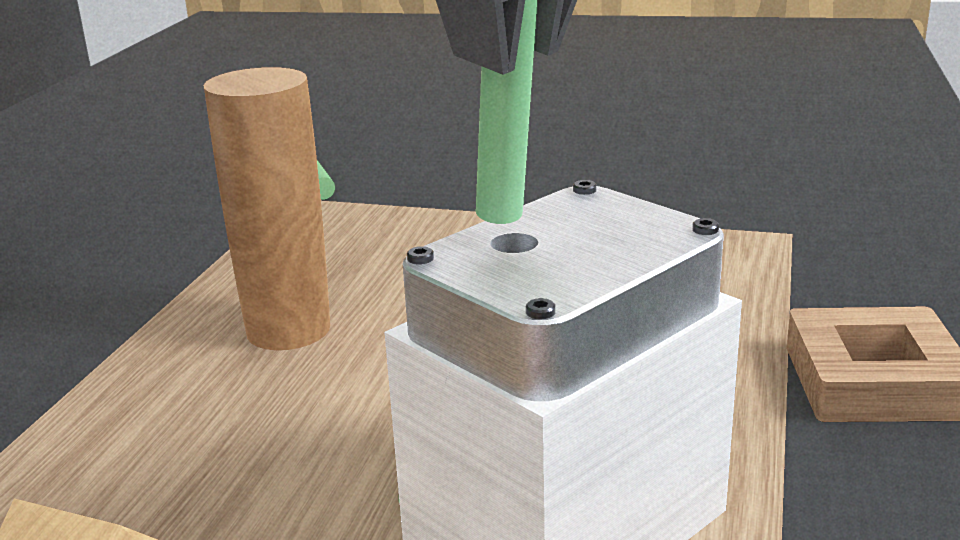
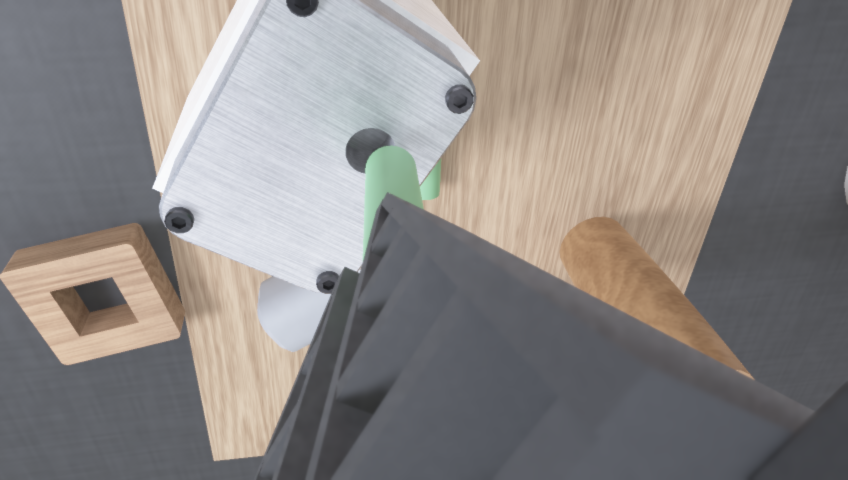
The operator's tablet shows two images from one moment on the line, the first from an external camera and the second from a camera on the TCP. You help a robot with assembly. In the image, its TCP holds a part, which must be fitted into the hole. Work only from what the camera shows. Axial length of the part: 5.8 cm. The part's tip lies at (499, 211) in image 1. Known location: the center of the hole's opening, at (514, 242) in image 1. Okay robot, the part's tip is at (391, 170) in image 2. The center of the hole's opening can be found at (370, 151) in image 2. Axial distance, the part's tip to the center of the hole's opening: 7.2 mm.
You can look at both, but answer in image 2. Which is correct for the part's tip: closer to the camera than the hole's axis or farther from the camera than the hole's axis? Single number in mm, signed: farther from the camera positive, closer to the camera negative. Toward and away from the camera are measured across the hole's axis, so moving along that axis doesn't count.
2.0
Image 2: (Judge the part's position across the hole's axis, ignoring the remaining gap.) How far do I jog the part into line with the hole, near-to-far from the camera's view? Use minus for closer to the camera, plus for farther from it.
-2.0 mm
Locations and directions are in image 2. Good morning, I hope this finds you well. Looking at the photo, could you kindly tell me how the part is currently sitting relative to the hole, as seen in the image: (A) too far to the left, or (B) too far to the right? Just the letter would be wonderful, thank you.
B
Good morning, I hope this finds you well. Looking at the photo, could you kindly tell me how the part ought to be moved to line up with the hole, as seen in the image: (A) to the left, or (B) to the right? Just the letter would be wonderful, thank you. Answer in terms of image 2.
A
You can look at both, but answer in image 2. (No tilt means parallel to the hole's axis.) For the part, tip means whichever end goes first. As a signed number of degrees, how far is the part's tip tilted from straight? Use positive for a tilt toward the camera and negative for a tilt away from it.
-8°
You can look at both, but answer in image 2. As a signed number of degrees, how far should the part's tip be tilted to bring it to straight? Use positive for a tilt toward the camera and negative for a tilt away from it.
+8°
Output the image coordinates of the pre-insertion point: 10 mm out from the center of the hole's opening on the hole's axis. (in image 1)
(513, 203)
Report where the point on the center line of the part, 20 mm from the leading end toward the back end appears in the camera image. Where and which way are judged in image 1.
(503, 134)
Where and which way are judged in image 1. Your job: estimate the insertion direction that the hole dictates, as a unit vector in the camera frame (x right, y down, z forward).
[0.04, 0.90, 0.44]
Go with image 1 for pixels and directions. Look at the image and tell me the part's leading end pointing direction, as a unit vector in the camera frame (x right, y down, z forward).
[-0.04, 0.83, 0.56]
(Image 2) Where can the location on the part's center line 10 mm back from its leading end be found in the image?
(392, 187)
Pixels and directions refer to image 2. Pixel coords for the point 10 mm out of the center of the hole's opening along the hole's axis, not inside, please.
(375, 172)
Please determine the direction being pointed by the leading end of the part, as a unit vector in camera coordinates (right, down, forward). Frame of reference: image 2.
[-0.07, -0.45, 0.89]
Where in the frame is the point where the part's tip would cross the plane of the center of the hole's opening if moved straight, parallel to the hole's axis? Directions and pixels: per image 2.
(386, 155)
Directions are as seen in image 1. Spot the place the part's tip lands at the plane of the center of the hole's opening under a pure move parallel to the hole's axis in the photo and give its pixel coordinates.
(500, 239)
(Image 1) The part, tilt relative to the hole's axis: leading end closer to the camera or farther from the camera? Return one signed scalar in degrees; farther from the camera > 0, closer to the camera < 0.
8
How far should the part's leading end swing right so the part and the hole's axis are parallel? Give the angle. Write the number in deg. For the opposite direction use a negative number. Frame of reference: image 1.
4
